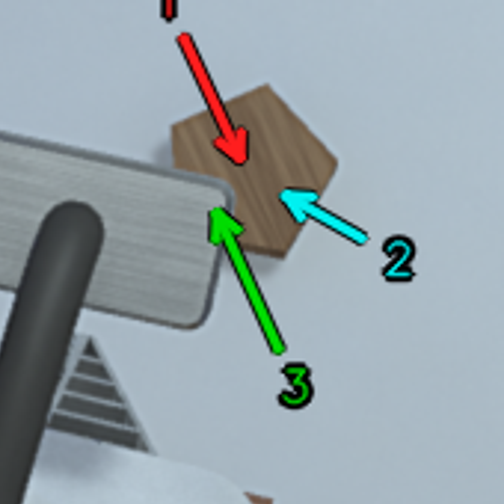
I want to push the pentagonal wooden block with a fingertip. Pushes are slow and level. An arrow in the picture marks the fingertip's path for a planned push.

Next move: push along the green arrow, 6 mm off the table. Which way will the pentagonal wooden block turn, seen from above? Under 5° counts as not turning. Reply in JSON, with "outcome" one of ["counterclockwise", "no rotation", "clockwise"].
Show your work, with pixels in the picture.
The push goes from (278, 349) to (217, 213).
In the picture, it goes mostly up.
The center of mass is at (248, 174).
The push's line passes left of the center of mass.
Pushing up, left of the center of mass, turns it clockwise.
Answer: {"outcome": "clockwise"}
